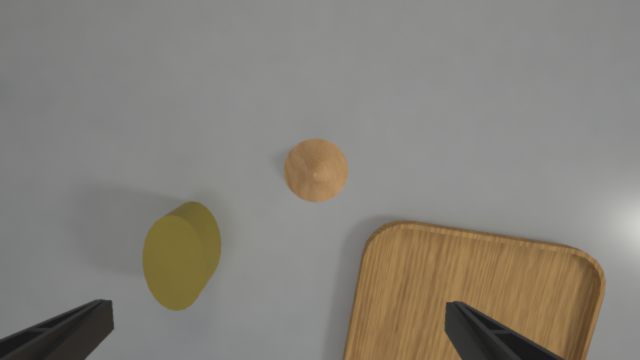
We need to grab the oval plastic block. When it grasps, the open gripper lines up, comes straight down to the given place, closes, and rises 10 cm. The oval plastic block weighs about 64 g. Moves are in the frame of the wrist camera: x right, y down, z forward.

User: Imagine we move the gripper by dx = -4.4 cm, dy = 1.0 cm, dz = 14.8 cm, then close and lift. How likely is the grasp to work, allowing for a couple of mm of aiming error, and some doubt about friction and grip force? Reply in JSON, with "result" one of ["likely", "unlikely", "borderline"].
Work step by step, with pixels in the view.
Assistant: Open fingertips: [165, 251] and [306, 252]
Their height above the table: 1.8 cm
Way in: a finger hits the oval plastic block at [151, 257].
Answer: {"result": "unlikely"}
